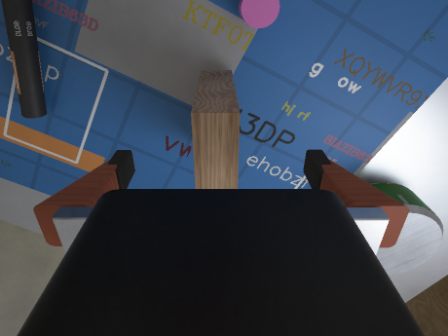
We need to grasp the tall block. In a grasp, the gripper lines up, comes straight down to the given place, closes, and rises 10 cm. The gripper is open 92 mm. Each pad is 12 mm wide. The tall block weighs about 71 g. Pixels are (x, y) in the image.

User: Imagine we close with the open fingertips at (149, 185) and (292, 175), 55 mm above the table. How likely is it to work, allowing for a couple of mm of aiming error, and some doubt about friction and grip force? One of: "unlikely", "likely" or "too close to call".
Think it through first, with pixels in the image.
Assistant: Way in: clear.
The fingers overlap it by 21 mm from their tips.
Width at the pads: 23 mm
Once gripped, the pads press on it head-on.
Weight: about 71 g
Center of mass: (216, 134), 24 mm horizontally from the middle of where it's gripped
The pads can hold that.
Answer: likely
